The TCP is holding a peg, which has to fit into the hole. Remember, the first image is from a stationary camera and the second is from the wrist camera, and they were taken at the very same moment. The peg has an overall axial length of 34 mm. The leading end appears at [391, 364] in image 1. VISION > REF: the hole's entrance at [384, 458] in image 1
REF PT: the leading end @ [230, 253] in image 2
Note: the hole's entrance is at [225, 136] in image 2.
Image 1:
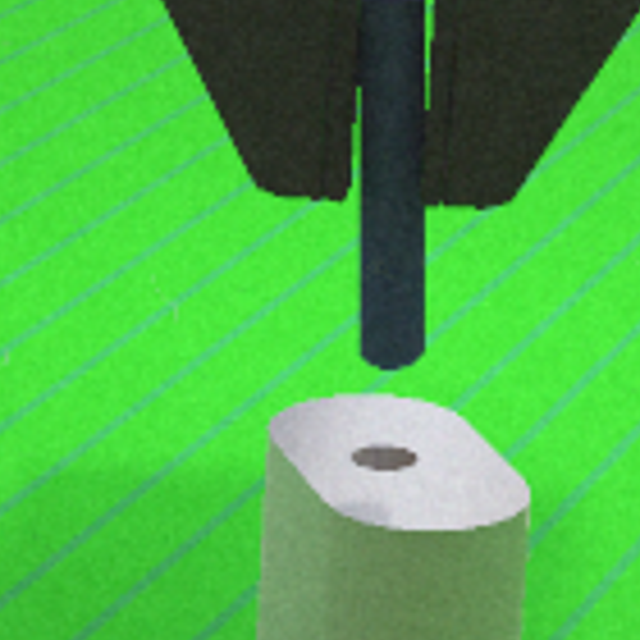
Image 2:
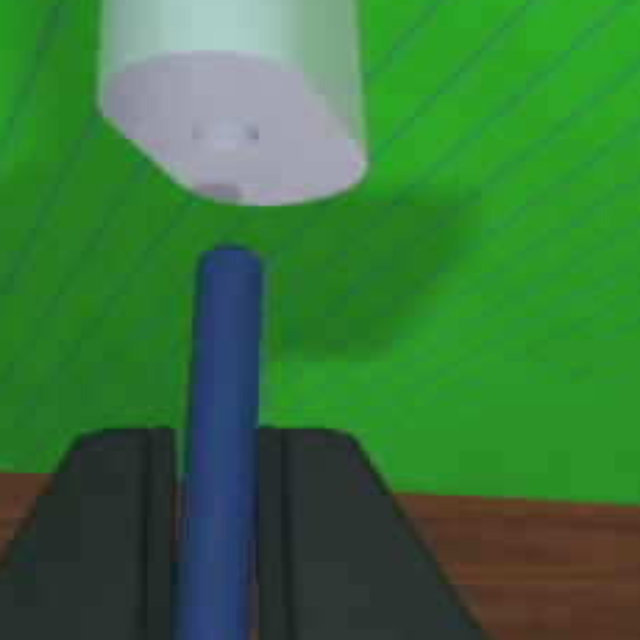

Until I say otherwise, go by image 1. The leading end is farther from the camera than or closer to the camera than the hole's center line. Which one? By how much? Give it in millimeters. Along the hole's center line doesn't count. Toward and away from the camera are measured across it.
Closer, 2.8 mm
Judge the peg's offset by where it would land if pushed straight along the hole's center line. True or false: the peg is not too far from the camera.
True
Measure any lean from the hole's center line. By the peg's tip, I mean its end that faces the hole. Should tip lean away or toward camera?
away
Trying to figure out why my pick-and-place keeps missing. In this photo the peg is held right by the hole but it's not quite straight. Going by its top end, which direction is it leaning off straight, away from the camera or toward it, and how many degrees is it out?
Away from the camera, 5°
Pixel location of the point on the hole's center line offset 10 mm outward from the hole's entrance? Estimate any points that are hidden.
[390, 350]
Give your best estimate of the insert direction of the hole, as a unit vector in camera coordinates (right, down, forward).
[-0.08, 0.98, 0.17]
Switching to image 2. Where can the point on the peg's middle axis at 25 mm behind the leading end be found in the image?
[214, 564]
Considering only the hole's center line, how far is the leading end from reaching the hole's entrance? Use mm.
9.8 mm
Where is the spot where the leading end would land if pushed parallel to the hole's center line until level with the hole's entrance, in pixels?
[228, 149]
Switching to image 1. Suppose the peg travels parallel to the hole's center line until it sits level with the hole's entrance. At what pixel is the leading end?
[385, 469]
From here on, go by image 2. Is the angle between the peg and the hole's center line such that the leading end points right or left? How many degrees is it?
Right, 3°
